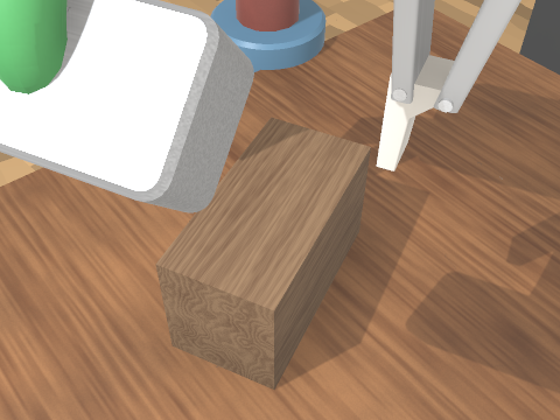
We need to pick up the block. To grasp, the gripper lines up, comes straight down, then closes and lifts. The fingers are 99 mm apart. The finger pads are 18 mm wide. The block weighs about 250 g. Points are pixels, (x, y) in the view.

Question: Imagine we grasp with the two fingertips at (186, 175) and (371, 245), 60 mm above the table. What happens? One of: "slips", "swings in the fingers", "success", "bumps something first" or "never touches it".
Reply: success
